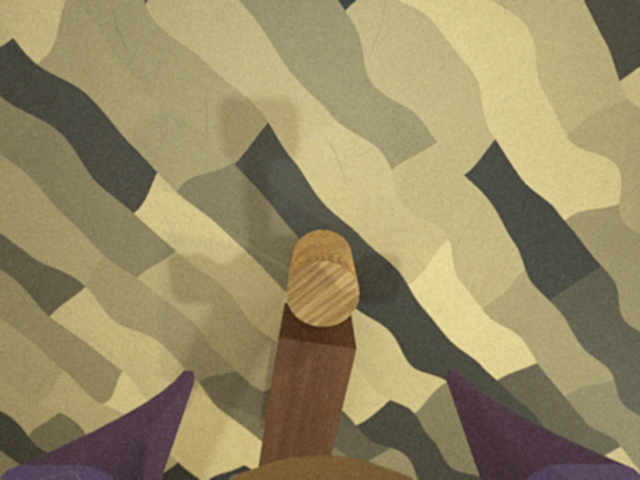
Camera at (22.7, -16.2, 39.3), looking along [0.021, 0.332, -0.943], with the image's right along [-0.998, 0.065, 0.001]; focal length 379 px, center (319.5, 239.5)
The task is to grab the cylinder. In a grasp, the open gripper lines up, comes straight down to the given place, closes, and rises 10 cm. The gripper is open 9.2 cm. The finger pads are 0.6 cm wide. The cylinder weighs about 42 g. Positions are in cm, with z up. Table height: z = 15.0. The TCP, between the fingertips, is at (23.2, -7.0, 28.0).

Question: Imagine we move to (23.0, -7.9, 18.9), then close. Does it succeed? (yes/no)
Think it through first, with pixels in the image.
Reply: Open fingertips: (244, 258) and (402, 257)
Their height above the table: 3.9 cm
Way in: clear.
The fingers overlap it by 1.6 cm from their tips.
They meet a corner or a slope.
That's too steep for friction to hold.
Answer: no

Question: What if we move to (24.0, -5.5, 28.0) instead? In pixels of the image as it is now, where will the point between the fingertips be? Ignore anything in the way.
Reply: (303, 408)

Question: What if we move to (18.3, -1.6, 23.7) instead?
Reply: (423, 401)
